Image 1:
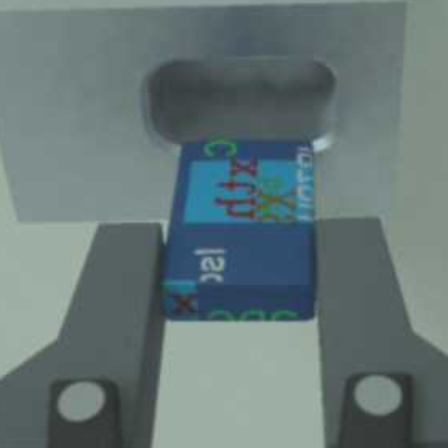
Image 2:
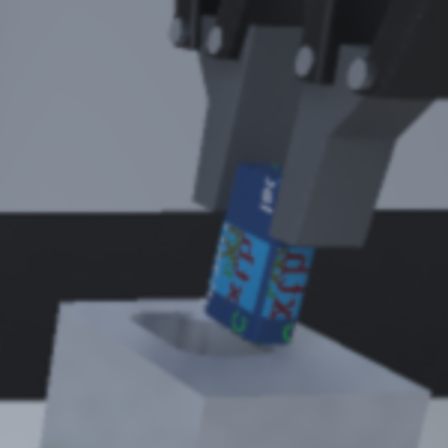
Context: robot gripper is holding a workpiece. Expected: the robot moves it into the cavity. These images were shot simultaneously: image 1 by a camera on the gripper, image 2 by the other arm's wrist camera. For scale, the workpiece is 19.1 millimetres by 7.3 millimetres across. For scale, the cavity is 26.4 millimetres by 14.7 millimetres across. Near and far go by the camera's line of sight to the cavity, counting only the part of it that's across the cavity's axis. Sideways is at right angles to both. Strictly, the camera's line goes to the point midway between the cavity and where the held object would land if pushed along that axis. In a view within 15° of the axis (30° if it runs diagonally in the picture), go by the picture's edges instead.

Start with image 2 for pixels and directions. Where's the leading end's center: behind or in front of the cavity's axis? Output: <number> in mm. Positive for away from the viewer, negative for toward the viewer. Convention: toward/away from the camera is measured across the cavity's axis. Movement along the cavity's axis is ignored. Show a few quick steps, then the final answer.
Image 2: leading end at (245, 328), cavity at (199, 333)
Image 1: leading end at (248, 158), cavity at (243, 107)
Let g be the gap along the axis, d the offset away from image 2's camera, and s the offset to the right in image 2
s ≈ 7.3 mm
In image 2 it looks 1.6 mm out along the axis: 0.97 g + 0.26 d = 1.6
In image 1 it looks 1.0 mm across the axis (right is positive): 0.91 d - 0.41 s = 1.0
Solving: g = 0.5 mm, d = 4.4 mm
=> +4.4
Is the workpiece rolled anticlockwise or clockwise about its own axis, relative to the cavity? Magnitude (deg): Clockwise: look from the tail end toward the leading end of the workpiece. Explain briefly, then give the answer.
Across its leading end, its midline runs from (225, 328) to (265, 328)
Matched to the cavity, that would run from (225, 328) to (265, 328)
So it's rolled about 0°
=> 0°
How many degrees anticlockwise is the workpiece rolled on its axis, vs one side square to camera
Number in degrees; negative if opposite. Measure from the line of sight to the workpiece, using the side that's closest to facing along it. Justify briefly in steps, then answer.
Across its leading end, its midline runs from (225, 328) to (265, 328)
Square to the camera, that would run from (223, 325) to (267, 331)
So it's rolled about 30° anticlockwise
=> +30
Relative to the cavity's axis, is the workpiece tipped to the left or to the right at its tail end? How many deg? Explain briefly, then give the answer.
Leading end at (245, 328)
10 mm back along its center line: (259, 274)
If it were straight, that would be at (256, 273)
The difference has a component of 3.0 px to the right
At about 6.27 px/mm, that's 3.0 / 6.27 = 0.5 mm
Its tail end leans asin(0.5 / 10) = 3° that way, so its leading end points to the left
=> Right, 3°
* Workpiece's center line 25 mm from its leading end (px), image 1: (239, 287)
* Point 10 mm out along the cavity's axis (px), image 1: (241, 150)
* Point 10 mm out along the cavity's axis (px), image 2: (209, 278)
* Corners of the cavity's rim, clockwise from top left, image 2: (126, 314), (204, 312), (277, 353), (194, 355)
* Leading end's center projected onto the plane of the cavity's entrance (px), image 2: (245, 331)
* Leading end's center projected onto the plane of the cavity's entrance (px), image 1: (248, 156)
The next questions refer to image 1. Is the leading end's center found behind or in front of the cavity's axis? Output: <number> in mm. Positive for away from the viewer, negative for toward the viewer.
+8.5
